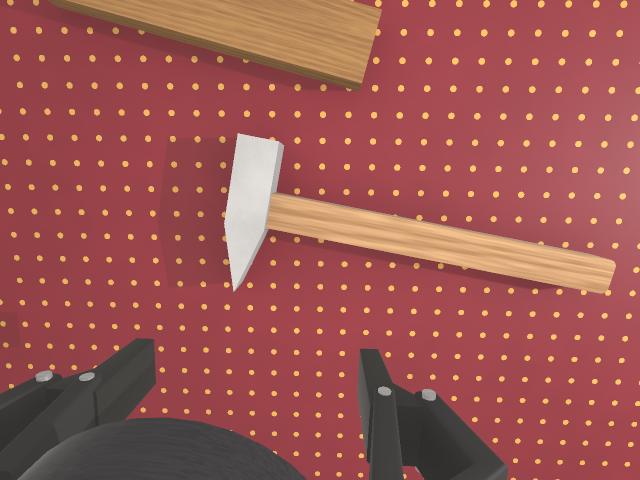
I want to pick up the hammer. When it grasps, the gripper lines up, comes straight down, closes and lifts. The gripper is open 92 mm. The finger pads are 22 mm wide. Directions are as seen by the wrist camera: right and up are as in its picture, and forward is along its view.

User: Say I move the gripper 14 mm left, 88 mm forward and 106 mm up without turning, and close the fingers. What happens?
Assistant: It's held firmly, and lifts cleanly.

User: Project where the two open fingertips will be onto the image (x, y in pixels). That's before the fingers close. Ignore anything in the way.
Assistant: (193, 168) and (324, 172)

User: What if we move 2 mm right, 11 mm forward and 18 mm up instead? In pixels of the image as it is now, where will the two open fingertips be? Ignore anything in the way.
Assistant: (170, 317) and (360, 325)

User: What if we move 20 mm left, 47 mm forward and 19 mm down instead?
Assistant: (157, 366) and (314, 373)

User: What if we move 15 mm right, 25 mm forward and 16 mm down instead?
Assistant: (206, 375) and (382, 383)

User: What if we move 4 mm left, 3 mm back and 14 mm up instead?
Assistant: (142, 332) and (349, 342)
